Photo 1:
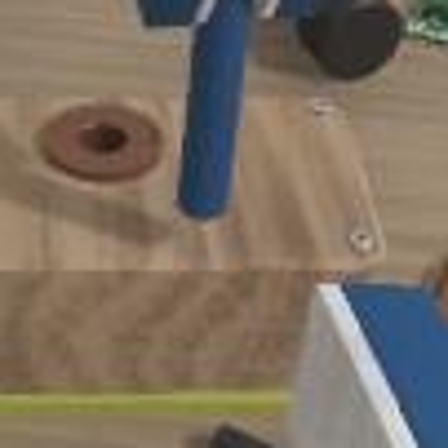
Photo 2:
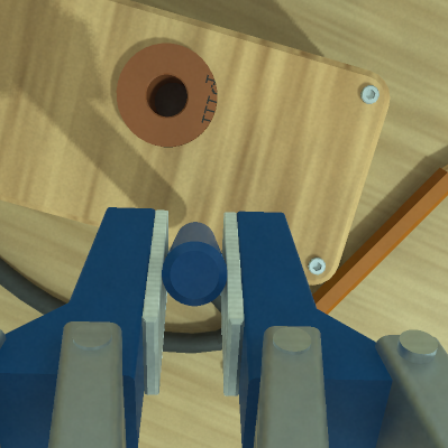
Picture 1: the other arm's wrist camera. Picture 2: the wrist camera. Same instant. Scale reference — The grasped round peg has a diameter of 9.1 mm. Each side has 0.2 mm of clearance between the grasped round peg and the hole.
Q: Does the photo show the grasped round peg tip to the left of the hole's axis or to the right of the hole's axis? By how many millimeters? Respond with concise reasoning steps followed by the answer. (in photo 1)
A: Leading end at [201, 210], hole at [103, 137]
Gap along the axis ≈ 6.1 mm
Pushed straight in, it lands at [198, 237]
Its miss has a component of 101.6 px right
Scale that way ≈ 5.43 px/mm
Offset = 101.6 / 5.43 = 18.7 mm
So: Right, 18.7 mm

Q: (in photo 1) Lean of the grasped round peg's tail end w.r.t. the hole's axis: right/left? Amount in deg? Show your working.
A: Leading end at [201, 210]
30 mm back along its center line: [218, 59]
If it were straight, that would be at [214, 65]
The difference has a component of 4.4 px right
At about 6.18 px/mm, that's 4.4 / 6.18 = 0.7 mm
Its tail end leans asin(0.7 / 30) = 1° that way, so its leading end points left
So: Right, 1°

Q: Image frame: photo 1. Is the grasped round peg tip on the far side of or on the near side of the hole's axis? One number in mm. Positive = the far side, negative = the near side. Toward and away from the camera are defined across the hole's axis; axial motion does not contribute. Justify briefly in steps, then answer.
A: Leading end at [201, 210], hole at [103, 137]
Gap along the axis ≈ 6.1 mm
Pushed straight in, it lands at [198, 237]
Its miss has a component of 92.5 px to the near side
Scale that way ≈ 3.3 px/mm
Offset = 92.5 / 3.3 = 28.0 mm
So: -28.0

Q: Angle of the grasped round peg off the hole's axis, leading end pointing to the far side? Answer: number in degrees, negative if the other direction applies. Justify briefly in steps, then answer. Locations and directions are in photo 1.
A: Leading end at [201, 210]
30 mm back along its center line: [218, 59]
If it were straight, that would be at [214, 65]
The difference has a component of 6.8 px to the far side
At about 3.31 px/mm, that's 6.8 / 3.31 = 2.1 mm
Its tail end leans asin(2.1 / 30) = 4° that way, so its leading end points to the near side
So: -4

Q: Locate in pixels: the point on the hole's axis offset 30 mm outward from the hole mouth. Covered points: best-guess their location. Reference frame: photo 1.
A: [106, 3]

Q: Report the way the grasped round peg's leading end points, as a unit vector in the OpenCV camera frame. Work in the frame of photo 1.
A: [0.01, 0.73, 0.68]

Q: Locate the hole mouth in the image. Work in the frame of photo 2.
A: [166, 95]

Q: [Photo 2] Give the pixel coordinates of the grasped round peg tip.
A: [195, 241]

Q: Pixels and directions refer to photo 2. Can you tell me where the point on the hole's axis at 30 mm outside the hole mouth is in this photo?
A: [152, 82]

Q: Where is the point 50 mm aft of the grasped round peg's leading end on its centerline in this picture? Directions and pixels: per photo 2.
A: [194, 263]

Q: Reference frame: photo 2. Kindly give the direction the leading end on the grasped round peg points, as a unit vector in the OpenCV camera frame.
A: [-0.04, -0.13, 0.99]

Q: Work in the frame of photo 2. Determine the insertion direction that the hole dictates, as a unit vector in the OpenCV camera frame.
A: [0.00, -0.18, 0.98]

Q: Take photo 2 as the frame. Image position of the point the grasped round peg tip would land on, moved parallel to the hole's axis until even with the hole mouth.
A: [196, 238]
